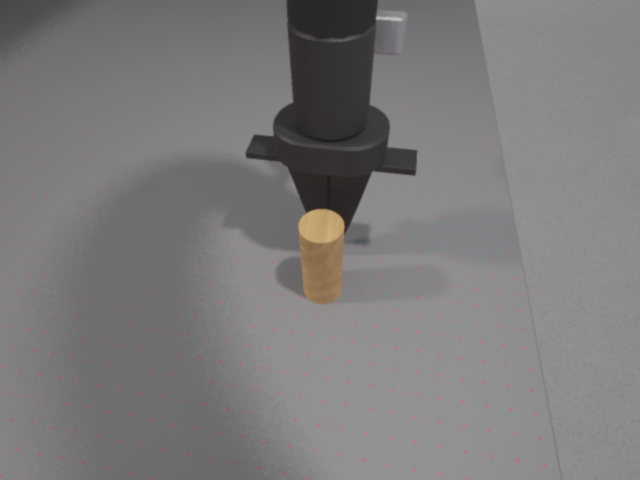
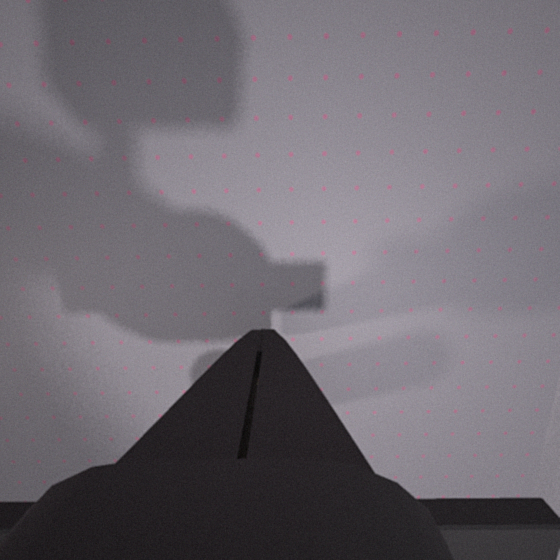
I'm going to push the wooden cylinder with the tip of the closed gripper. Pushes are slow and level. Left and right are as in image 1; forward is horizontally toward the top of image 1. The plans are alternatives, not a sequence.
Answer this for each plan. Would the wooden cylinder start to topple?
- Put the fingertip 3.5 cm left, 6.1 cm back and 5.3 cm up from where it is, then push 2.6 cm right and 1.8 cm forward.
Yes
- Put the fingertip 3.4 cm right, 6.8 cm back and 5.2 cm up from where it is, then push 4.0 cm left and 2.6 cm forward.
Yes
